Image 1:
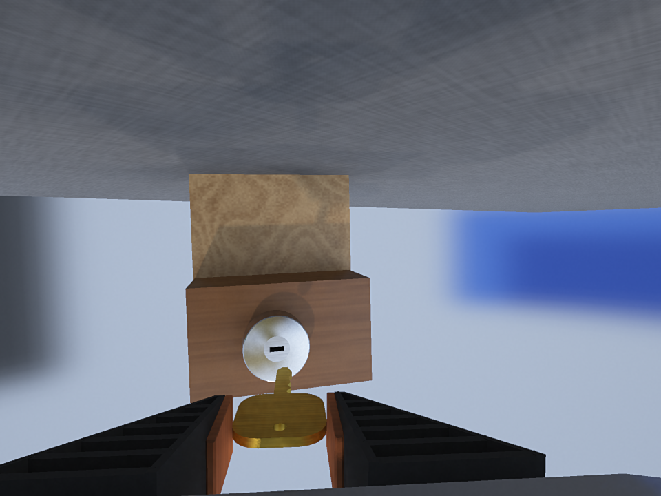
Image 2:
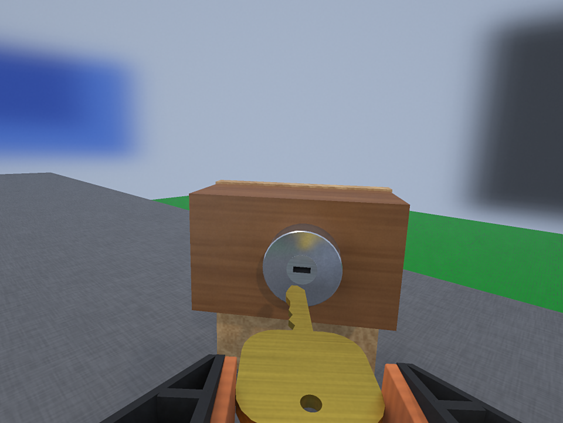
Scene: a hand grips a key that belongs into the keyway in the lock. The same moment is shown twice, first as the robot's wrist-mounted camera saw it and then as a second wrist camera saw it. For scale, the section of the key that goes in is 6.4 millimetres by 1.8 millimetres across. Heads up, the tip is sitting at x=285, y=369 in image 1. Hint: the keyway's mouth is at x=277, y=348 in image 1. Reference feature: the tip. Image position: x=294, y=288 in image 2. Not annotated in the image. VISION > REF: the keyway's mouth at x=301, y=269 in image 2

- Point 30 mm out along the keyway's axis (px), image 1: x=284, y=372
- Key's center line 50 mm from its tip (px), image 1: x=279, y=434
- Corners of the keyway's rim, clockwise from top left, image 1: x=269, y=347, x=284, y=345, x=284, y=350, x=269, y=352
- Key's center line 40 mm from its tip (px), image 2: x=305, y=374
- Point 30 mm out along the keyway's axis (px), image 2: x=295, y=307
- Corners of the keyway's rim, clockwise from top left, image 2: x=293, y=266, x=310, y=267, x=310, y=273, x=292, y=272
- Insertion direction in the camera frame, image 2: [0.14, -0.18, 0.97]
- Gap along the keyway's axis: 21 mm
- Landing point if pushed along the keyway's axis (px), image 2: x=298, y=264
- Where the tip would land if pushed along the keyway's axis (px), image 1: x=279, y=352

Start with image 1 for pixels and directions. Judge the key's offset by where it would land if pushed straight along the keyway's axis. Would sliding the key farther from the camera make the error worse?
Yes

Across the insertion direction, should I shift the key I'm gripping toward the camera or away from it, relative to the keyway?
I should shift it toward the camera.

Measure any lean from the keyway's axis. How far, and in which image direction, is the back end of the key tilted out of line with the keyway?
8° to the left

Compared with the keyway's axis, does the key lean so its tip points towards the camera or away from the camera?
Away
